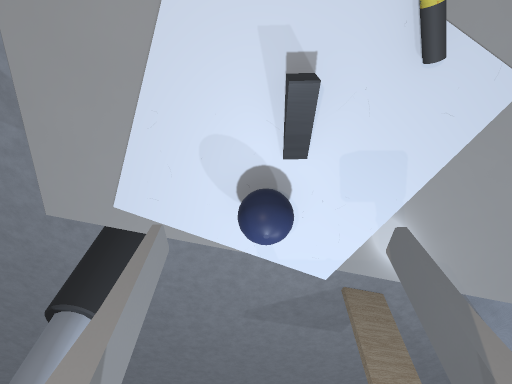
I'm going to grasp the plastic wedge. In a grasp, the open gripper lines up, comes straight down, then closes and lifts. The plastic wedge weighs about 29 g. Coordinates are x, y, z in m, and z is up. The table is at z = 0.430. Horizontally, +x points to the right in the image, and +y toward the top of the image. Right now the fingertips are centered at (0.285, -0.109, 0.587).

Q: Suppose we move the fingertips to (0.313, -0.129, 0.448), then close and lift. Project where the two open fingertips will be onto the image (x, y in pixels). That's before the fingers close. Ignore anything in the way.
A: (243, 146) and (354, 147)

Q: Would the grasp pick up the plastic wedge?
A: No.
